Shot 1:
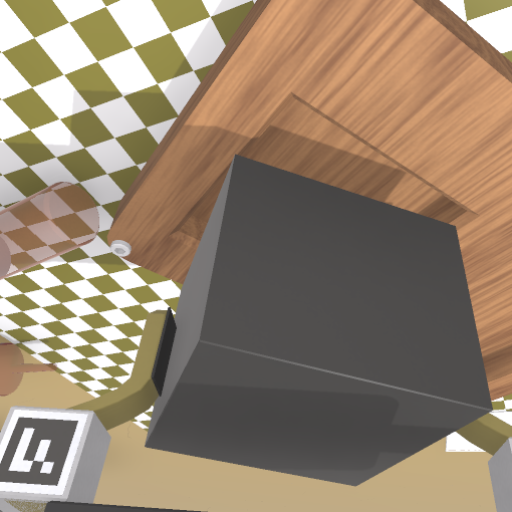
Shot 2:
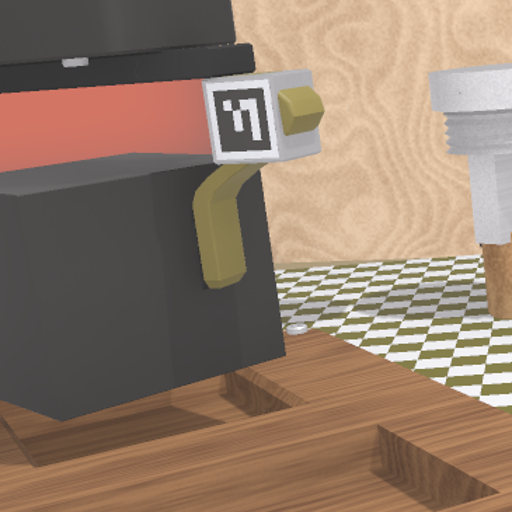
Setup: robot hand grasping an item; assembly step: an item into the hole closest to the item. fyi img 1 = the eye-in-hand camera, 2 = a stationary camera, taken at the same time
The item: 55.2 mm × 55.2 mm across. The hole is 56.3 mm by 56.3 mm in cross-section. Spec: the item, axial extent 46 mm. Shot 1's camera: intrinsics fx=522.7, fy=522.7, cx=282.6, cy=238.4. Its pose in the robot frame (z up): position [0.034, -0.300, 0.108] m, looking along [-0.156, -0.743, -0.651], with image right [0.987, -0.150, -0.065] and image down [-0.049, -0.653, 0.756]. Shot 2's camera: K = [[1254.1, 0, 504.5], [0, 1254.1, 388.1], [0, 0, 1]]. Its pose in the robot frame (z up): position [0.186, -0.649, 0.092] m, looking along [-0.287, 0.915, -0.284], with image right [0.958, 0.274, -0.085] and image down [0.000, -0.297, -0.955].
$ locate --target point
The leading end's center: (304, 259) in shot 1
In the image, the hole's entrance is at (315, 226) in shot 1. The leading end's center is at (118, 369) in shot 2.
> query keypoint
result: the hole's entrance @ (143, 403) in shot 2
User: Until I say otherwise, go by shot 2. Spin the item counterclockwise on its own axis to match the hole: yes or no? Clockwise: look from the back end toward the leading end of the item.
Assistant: no
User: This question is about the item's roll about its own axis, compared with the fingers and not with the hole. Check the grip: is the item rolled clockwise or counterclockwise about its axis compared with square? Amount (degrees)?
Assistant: clockwise, 21°
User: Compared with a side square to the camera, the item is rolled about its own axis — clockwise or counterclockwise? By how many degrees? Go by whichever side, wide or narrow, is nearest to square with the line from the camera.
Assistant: counterclockwise, 26°
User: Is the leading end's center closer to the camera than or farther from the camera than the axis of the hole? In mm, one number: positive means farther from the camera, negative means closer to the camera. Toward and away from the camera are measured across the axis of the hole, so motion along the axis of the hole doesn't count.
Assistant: -0.6
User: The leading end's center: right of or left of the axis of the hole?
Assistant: left
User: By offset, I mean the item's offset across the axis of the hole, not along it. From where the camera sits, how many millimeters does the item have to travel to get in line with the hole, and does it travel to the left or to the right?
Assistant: 4.0 mm, to the right
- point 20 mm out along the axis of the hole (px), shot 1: (313, 286)
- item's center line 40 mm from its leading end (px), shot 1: (297, 404)
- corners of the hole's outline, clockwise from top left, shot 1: (293, 103), (468, 216), (330, 307), (176, 235)
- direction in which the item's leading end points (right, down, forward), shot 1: [0.07, -0.76, 0.65]
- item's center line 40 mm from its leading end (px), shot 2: (87, 196)
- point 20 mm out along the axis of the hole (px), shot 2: (128, 321)
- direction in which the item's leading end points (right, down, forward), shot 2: [0.08, 0.96, 0.28]
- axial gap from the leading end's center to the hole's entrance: 9.1 mm
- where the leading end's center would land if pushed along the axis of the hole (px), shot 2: (125, 407)
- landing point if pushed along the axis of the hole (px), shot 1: (306, 233)
